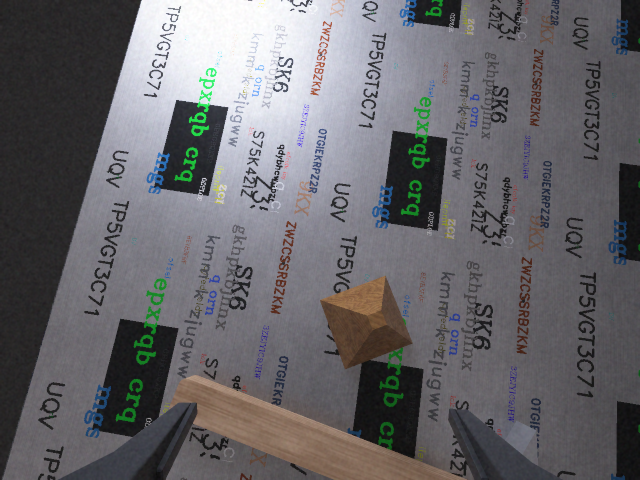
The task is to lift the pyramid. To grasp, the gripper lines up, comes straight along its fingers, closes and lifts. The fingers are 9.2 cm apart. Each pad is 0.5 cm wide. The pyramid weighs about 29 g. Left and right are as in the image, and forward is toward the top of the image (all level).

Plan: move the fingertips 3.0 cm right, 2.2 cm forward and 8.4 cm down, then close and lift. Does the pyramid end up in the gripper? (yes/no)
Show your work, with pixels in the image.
Open fingertips: [295, 338] and [454, 342]
Their height above the table: 2.5 cm
Way in: clear.
The fingers overlap it by 1.2 cm from their tips.
They meet a corner or a slope.
That's too steep for friction to hold.
Answer: no

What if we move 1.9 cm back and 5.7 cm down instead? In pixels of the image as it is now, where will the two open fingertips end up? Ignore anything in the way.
[230, 424] and [416, 429]

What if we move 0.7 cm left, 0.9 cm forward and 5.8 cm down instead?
[219, 366] and [399, 370]
